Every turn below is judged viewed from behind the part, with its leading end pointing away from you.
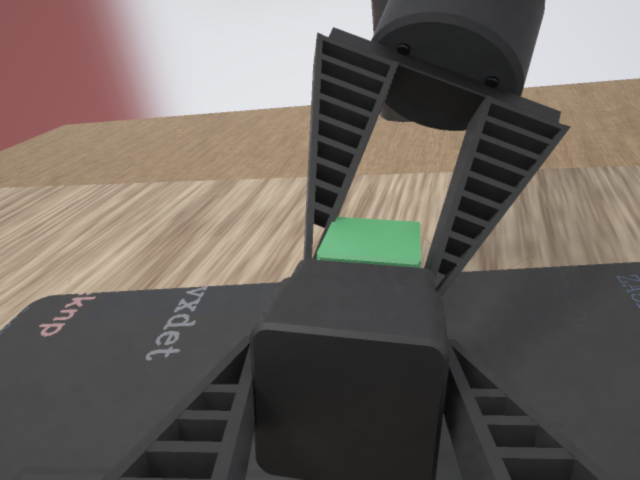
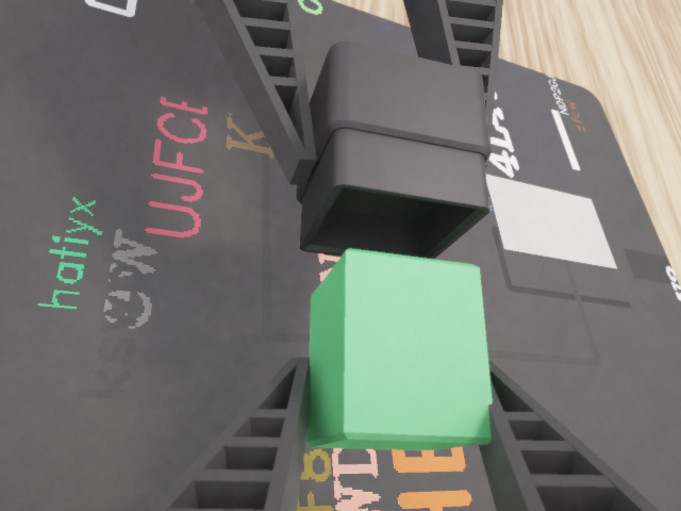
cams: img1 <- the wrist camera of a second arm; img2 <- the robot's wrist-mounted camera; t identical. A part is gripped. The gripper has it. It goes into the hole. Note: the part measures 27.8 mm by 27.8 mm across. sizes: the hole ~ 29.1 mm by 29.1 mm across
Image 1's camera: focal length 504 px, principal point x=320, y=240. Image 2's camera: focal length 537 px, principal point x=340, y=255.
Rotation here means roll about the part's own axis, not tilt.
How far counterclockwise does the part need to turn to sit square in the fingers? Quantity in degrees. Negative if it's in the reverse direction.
+19
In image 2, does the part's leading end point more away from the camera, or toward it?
Away
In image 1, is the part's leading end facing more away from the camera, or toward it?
Toward
